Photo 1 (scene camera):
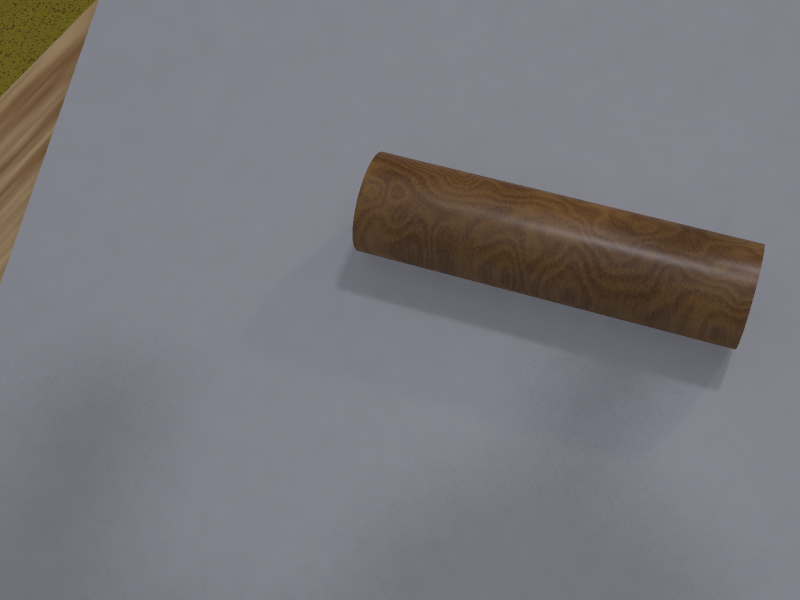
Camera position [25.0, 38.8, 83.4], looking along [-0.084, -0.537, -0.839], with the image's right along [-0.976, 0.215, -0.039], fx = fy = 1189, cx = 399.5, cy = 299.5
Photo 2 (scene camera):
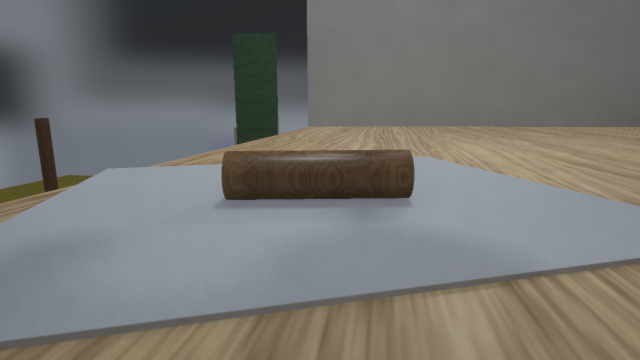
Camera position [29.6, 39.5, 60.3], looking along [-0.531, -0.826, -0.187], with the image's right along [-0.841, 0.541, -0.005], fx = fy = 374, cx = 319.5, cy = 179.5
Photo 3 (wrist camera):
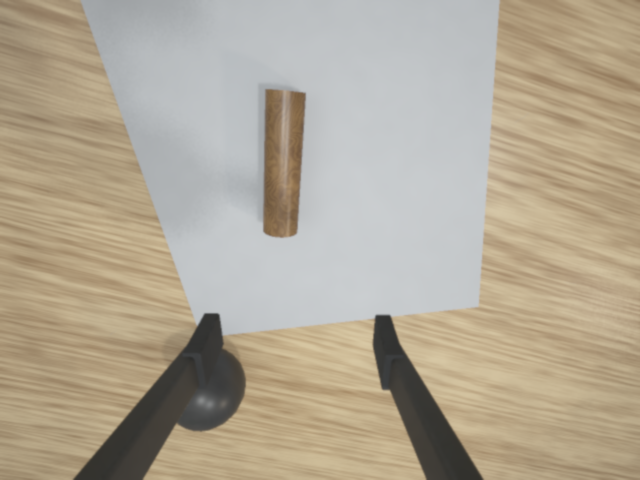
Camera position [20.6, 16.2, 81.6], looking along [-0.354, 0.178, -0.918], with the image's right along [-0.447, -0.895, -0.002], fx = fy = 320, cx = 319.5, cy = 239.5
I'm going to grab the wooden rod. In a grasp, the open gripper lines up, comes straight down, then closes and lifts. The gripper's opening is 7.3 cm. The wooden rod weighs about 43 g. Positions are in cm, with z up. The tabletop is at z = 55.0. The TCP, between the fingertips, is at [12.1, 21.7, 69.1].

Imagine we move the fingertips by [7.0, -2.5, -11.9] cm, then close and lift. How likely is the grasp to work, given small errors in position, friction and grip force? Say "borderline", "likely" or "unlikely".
unlikely

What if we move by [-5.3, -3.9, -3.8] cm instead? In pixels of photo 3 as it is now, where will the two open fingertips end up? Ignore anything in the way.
[338, 327] and [454, 328]

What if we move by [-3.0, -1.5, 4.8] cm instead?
[265, 458] and [462, 459]

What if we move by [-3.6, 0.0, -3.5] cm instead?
[270, 334] and [387, 335]
